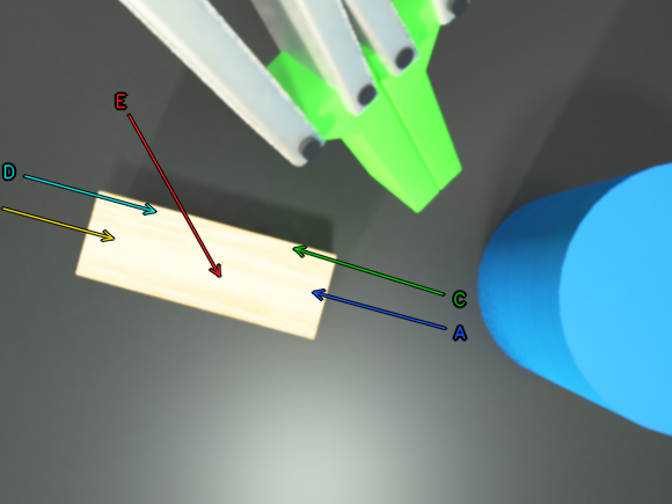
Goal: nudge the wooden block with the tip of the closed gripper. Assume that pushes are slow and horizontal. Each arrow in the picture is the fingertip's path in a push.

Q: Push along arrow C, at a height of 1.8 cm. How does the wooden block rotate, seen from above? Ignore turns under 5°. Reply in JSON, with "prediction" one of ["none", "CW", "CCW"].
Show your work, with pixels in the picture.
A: The push goes from (443, 294) to (295, 248).
In the picture, it goes mostly left.
The center of mass is at (212, 264).
The push's line passes above the center of mass.
Pushing left, above the center of mass, turns it counterclockwise.
Answer: {"prediction": "CCW"}
